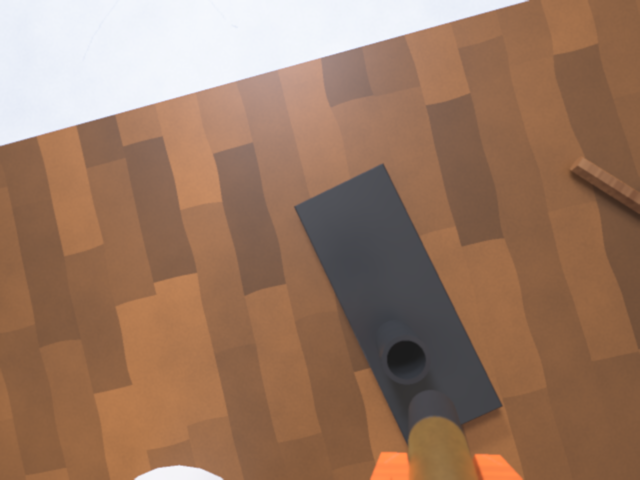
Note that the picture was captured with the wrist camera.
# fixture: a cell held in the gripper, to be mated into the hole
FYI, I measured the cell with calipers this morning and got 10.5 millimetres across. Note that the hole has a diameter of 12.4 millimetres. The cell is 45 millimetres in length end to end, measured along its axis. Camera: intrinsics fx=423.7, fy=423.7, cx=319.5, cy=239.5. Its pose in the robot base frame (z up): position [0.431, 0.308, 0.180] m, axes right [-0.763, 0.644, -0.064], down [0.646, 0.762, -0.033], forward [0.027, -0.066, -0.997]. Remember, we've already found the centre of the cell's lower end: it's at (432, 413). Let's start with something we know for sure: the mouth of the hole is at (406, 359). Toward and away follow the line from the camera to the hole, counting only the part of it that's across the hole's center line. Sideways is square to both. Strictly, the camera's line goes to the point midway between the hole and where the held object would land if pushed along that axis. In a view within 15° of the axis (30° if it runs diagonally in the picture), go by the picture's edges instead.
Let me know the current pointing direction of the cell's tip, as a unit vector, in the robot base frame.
[-0.09, 0.11, -0.99]
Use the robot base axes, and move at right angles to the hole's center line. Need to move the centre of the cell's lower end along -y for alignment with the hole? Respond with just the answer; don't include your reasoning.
yes
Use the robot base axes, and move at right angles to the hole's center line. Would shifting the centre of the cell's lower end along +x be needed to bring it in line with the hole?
no
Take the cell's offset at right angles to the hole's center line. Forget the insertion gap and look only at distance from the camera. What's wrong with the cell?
Too far from the camera.
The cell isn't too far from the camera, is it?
Yes, it is.
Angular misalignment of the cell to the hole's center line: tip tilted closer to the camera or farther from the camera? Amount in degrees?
5° farther
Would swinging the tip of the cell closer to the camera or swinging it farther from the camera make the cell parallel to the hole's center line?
closer
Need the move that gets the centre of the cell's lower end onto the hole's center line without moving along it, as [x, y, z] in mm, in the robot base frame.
[-1.1, -1.7, 0.0]
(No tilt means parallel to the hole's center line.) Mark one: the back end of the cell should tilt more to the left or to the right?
right
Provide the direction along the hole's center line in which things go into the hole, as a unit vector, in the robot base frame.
[0.00, 0.00, -1.00]
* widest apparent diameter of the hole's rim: 40 px
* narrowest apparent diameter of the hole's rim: 38 px
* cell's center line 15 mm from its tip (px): (436, 440)
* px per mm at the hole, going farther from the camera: 3.2
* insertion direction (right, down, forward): [0.06, 0.03, 1.00]
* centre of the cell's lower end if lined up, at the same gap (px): (431, 404)
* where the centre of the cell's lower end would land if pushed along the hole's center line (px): (407, 366)
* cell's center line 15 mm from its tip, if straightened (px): (448, 442)
